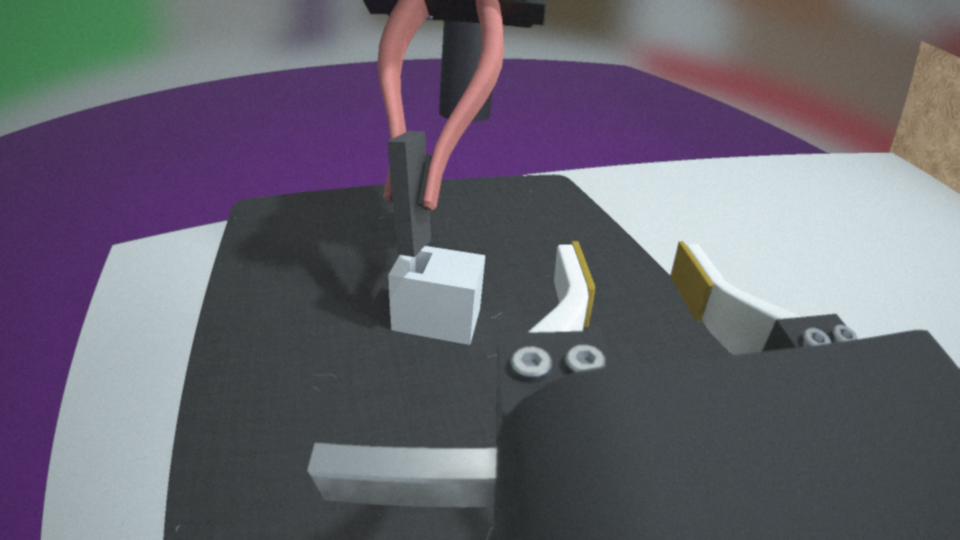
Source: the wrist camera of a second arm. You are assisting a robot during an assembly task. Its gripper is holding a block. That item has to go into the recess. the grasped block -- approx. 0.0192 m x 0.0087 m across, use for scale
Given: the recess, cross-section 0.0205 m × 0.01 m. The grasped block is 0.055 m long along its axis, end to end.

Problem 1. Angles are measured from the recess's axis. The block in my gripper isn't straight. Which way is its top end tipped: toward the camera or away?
Away from the camera.
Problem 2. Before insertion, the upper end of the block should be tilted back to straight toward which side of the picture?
Right
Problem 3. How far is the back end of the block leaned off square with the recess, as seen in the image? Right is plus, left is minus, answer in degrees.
-4.3°
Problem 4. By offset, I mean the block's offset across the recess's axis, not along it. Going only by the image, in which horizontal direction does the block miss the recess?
Leftward
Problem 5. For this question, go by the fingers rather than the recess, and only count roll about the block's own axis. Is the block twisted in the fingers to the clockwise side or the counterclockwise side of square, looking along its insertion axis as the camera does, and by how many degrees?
the clockwise side, 9.4 degrees
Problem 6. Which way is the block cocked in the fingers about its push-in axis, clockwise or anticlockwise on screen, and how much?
clockwise, 9.4°
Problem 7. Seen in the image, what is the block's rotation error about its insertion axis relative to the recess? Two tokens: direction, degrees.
clockwise 9.2
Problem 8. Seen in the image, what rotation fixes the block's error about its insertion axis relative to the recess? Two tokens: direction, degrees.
anticlockwise 9.2
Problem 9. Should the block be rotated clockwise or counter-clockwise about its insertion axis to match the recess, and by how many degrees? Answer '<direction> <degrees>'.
counter-clockwise 9.2
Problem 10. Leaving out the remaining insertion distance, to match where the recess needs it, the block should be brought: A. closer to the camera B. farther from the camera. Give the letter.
B
